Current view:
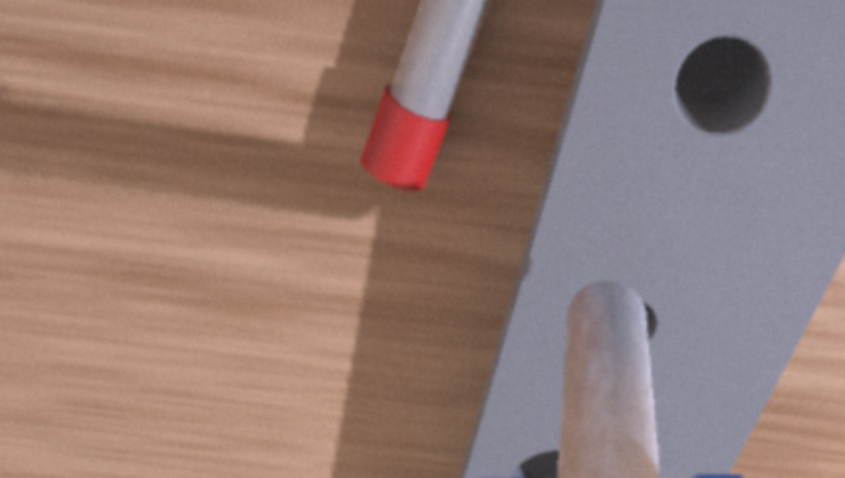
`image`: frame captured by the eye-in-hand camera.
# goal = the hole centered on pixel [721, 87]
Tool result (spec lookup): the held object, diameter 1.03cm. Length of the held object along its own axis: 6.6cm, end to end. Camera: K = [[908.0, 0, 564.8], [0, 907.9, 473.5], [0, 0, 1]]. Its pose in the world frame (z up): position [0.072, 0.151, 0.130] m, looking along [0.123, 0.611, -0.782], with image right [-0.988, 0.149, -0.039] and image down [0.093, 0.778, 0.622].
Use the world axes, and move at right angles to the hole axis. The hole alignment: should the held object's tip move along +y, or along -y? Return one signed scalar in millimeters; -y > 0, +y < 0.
23.2

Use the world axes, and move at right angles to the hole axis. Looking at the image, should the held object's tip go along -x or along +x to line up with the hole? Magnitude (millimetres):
-x, 17.2 mm

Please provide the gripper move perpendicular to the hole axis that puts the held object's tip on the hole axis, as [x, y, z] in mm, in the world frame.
[-17.2, -23.2, 0.0]

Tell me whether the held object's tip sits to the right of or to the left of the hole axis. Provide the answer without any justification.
left

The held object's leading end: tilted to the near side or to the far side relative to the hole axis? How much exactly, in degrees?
far side, 1°

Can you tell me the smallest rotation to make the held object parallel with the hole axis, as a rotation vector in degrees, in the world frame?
[-1, 1, 0]

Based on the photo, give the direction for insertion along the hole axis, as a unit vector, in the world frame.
[0.00, 0.00, -1.00]

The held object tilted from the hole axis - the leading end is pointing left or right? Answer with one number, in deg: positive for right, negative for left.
-1

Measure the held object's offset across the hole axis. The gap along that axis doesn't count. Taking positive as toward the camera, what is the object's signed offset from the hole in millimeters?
-22.8 mm
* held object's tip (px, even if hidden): (606, 311)
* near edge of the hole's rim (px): (718, 37)
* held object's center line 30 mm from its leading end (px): (608, 444)
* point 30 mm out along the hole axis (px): (750, 174)
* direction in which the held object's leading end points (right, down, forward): [0.03, -0.61, 0.79]
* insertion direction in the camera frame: [0.04, -0.62, 0.78]
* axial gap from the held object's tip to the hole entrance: 11.2 mm
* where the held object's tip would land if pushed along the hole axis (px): (606, 273)
